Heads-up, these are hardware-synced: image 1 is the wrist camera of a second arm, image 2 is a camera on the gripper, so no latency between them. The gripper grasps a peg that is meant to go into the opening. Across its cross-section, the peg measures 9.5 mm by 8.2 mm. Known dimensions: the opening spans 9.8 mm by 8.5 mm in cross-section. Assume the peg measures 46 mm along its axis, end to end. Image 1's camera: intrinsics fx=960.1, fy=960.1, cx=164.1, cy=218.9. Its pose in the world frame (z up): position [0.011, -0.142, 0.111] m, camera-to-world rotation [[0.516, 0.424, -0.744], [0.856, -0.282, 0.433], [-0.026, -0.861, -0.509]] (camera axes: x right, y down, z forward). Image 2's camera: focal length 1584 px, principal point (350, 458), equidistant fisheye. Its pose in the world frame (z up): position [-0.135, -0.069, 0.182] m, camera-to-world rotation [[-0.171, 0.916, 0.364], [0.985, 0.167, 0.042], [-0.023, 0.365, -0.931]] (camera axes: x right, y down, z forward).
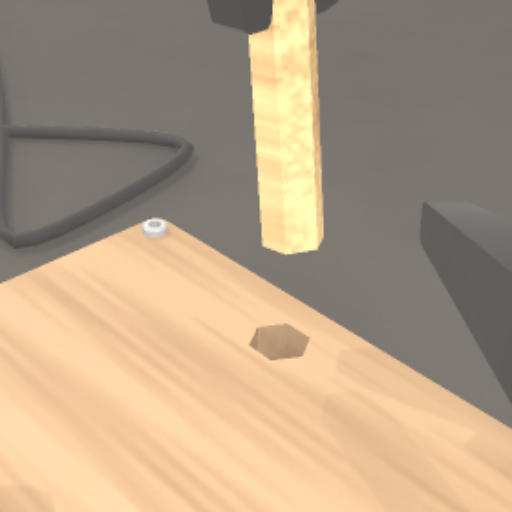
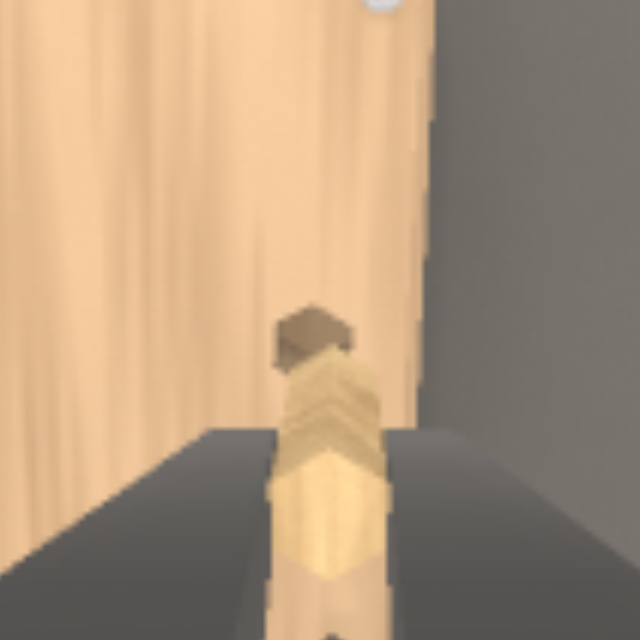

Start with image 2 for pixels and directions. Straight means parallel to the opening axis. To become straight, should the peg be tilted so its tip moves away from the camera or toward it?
It should be tilted so its tip moves toward the camera.
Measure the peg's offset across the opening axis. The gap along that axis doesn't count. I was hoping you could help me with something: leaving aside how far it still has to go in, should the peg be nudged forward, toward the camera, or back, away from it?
back
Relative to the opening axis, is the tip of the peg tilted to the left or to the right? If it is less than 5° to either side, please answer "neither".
neither
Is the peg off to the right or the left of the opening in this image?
The right
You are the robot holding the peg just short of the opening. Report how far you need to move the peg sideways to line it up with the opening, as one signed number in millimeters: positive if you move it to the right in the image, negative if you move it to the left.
-2.7 mm
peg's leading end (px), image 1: (293, 240)
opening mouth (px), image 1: (279, 341)
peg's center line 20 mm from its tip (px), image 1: (286, 112)
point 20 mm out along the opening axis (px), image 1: (284, 231)
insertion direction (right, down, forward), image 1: [0.03, 0.86, 0.51]
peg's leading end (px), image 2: (333, 392)
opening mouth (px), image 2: (312, 347)
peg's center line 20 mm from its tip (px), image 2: (331, 436)
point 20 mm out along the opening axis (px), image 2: (303, 409)
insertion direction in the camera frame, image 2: [0.02, -0.37, 0.93]
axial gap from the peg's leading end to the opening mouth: 17.0 mm
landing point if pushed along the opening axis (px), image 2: (338, 341)
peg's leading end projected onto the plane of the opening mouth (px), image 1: (288, 332)
